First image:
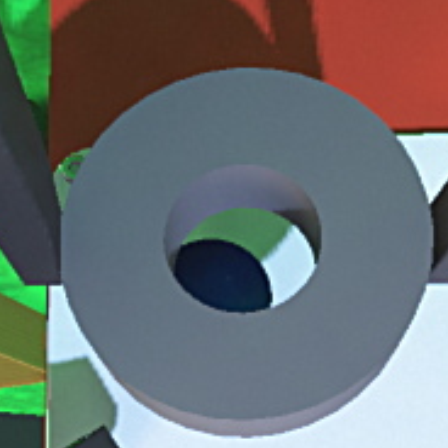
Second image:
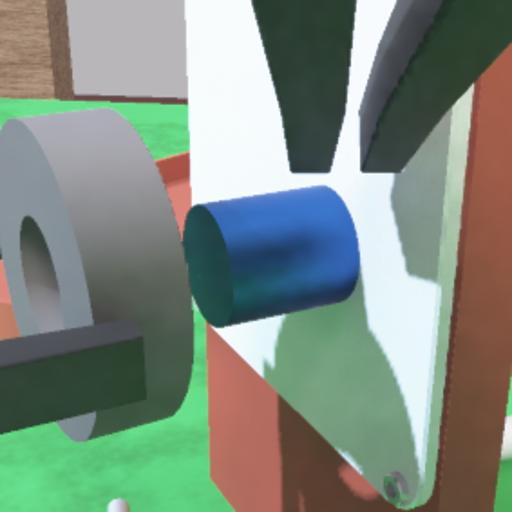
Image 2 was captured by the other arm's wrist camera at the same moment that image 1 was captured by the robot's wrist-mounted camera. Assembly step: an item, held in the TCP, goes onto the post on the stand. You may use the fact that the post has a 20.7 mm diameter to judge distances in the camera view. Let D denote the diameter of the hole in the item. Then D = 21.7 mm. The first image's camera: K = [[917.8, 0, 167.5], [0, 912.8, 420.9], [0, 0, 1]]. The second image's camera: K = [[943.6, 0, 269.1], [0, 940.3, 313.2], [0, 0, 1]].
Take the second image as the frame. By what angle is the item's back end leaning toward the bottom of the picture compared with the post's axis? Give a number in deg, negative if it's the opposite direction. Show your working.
Leading end at [128, 266]
10 mm back along its center line: [69, 278]
If it were straight, that would be at [68, 277]
The difference has a component of 1.1 px toward the bottom of the picture
At about 6.3 px/mm, that's 1.1 / 6.3 = 0.2 mm
Its back end leans asin(0.2 / 10) = 1° that way, so its leading end points toward the top of the picture
=> 1
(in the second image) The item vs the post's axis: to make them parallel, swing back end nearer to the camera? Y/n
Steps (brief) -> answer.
If it were straight, the item would be seen about 74° from end-on
It's seen about 72° from end-on
Its back end leans 74 - 72 = 2° nearer to the camera, so its leading end points further from the camera
=> No
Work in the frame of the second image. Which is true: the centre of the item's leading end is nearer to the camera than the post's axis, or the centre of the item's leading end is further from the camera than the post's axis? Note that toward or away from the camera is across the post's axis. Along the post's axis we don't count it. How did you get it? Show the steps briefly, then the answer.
The second image: leading end at [128, 266], post at [206, 266]
The first image: leading end at [243, 273], post at [209, 297]
Let g be the gap along the axis, d the offset away from the second image's camera, and s the offset downward in the second image
s ≈ -2.4 mm
In the second image it looks 12.5 mm out along the axis: 0.93 g + 0.36 d = 12.5
In the first image it looks 5.4 mm across the axis (right is positive): 0.93 d - 0.38 s = 5.4
Solving: g = 11.6 mm, d = 4.8 mm
=> Further
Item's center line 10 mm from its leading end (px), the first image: [242, 249]
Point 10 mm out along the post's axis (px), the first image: [208, 277]
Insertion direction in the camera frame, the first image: [0.06, 0.18, 0.98]
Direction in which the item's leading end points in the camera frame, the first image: [0.10, 0.18, 0.98]
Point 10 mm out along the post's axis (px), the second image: [148, 277]
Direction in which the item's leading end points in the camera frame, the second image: [0.87, -0.21, 0.44]
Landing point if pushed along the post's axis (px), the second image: [193, 254]
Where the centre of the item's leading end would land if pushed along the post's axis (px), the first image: [242, 297]
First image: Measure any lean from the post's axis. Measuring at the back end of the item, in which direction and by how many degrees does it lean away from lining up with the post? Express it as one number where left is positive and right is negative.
+2°
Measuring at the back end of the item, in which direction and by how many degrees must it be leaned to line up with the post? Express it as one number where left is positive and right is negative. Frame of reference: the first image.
-2°
